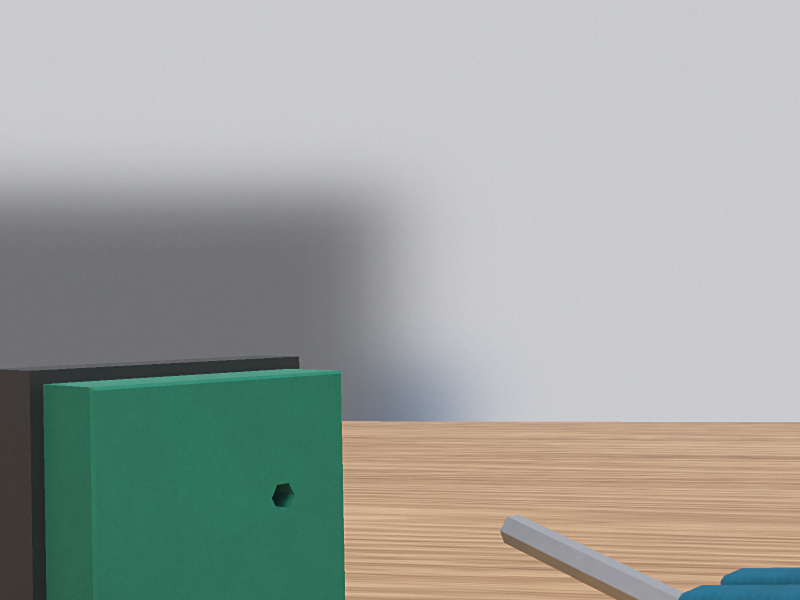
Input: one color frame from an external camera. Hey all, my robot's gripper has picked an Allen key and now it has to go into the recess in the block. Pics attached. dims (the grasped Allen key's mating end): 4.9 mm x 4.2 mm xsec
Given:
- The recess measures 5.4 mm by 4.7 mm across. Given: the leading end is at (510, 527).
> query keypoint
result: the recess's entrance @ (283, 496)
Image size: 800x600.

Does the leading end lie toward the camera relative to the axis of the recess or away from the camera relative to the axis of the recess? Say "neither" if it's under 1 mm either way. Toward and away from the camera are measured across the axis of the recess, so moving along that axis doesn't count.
away
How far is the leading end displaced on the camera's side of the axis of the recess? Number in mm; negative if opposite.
-3
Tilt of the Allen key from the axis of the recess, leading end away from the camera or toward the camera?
away
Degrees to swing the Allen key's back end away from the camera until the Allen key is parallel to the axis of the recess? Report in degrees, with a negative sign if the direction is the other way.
3
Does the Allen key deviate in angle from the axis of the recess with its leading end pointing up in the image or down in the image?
up
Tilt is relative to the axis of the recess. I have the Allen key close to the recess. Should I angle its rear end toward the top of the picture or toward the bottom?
Top
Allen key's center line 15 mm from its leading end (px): (581, 563)
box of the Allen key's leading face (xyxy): [499, 514, 520, 541]
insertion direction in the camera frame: [-0.70, 0.02, 0.71]
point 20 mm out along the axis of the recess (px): (357, 508)
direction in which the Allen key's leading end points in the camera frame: [-0.61, -0.18, 0.77]
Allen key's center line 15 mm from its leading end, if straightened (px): (590, 540)
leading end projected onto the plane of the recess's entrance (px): (297, 494)
